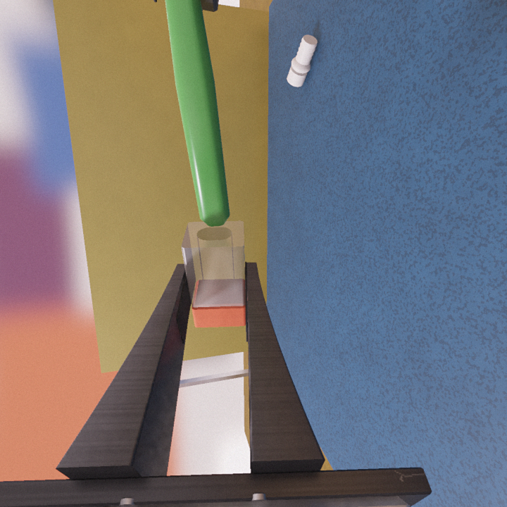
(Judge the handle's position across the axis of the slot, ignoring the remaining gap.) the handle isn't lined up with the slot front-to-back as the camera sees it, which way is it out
back, away from the camera
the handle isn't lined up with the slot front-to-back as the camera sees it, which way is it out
back, away from the camera
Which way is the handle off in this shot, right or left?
It's off to the right.
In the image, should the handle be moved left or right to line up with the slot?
Left
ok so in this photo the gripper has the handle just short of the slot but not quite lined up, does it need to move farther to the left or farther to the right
farther to the left
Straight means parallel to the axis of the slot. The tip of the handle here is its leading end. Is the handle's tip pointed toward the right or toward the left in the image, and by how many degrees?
Toward the right, 3°
